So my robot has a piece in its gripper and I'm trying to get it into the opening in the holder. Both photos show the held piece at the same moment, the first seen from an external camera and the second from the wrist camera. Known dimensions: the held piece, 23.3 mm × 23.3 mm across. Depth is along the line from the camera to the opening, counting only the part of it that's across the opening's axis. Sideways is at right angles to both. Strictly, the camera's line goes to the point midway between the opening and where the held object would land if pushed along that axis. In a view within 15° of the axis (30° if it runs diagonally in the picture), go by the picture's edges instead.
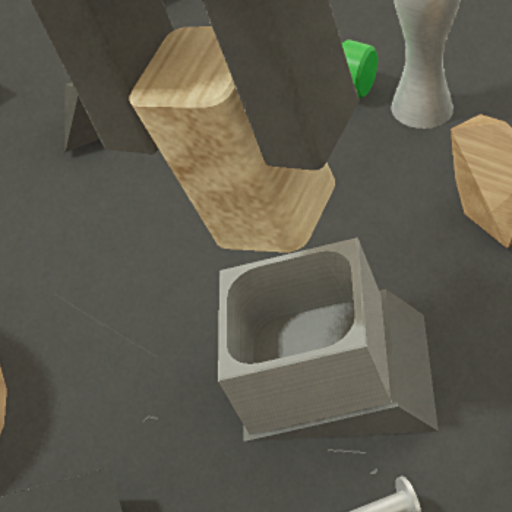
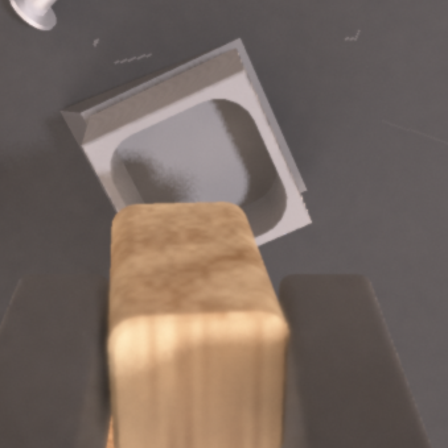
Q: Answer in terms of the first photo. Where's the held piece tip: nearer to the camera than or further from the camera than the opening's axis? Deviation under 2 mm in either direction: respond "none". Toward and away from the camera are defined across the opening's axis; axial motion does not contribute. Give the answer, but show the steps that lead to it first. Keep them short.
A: The first photo: leading end at [277, 213], opening at [289, 305]
The second photo: leading end at [180, 263], opening at [199, 185]
Let g be the gap along the axis, d the offset away from the first photo's camera, and s the offset to the right in the first photo
s ≈ 6.4 mm
In the first photo it looks 19.6 mm out along the axis: 0.71 g + 0.7 d - 0.01 s = 19.6
In the second photo it looks -4.7 mm across the axis (right is positive): 0.59 d - 0.81 s = -4.7
Solving: g = 26.9 mm, d = 0.8 mm
So: none
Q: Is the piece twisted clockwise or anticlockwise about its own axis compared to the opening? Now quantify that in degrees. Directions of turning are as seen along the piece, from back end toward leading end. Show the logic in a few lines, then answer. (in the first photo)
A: Across its leading end, its midline runs from [235, 211] to [320, 215]
Matched to the opening, that would run from [231, 226] to [323, 199]
So it's rolled about 25° clockwise
So: 25° clockwise
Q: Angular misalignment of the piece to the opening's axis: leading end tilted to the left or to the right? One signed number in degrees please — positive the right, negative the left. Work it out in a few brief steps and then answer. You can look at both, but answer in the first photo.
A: Leading end at [277, 213]
30 mm back along its center line: [222, 113]
If it were straight, that would be at [230, 110]
The difference has a component of 8.1 px to the left
At about 4.92 px/mm, that's 8.1 / 4.92 = 1.6 mm
Its back end leans asin(1.6 / 30) = 3° that way, so its leading end points to the right
So: 3
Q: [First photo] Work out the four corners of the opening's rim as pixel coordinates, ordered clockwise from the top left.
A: [227, 273], [349, 244], [356, 340], [226, 370]
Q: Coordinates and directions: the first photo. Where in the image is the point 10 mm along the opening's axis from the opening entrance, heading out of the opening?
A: [275, 277]
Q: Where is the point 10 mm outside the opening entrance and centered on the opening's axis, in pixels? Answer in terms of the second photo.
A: [201, 203]
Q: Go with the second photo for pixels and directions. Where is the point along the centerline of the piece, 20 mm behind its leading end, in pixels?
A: [188, 315]
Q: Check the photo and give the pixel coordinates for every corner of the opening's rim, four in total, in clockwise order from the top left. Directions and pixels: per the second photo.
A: [95, 151], [238, 85], [299, 218], [164, 277]
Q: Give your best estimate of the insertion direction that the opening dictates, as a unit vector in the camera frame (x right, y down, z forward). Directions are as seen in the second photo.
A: [-0.04, -0.42, 0.91]
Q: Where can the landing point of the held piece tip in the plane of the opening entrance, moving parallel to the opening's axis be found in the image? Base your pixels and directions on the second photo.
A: [178, 208]
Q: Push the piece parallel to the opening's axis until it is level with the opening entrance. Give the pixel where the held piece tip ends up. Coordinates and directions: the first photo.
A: [313, 292]
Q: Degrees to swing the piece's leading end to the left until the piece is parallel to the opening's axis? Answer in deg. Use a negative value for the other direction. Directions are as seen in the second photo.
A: -3
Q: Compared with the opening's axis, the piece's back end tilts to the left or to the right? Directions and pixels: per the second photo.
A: Right
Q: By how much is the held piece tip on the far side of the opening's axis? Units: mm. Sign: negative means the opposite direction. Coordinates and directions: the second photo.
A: 4.6
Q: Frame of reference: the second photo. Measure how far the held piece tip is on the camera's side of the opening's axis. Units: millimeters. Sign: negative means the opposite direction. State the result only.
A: -4.6
